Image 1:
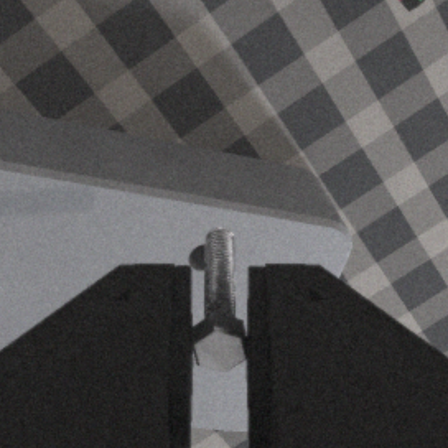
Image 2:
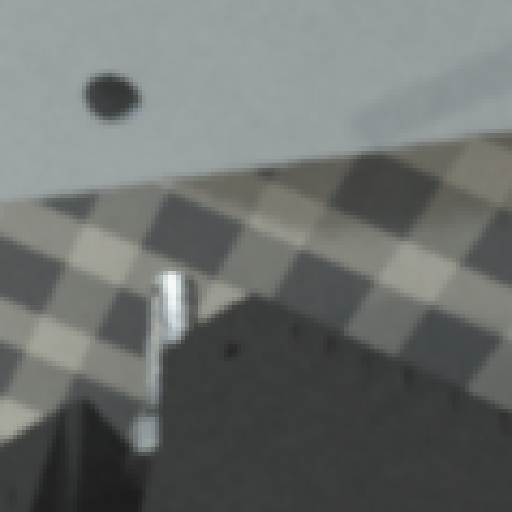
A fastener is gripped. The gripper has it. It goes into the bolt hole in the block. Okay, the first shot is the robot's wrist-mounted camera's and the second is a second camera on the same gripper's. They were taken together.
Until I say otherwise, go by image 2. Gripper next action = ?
Tilt the fastener's rear end 8° to the left and 11° further from the camera, pivoting on its tip. Move the fastener 7.4 mm to the left and 5.0 mm nearer to the camera. Then guide it straight in.

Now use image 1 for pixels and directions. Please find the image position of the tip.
(219, 238)

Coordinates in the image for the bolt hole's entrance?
(204, 257)

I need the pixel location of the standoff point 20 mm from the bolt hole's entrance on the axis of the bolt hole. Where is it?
(250, 371)

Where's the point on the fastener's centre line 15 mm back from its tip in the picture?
(219, 332)

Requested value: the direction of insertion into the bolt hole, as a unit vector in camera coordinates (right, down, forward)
[-0.23, -0.59, 0.77]

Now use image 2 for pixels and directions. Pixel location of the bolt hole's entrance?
(112, 99)

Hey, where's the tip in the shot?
(174, 291)

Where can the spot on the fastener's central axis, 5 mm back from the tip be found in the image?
(174, 337)

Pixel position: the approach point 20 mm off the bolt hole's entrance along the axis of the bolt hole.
(33, 308)

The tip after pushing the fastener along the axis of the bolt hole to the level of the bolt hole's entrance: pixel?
(203, 196)

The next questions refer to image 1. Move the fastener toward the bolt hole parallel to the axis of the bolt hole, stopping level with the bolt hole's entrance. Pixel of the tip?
(199, 190)
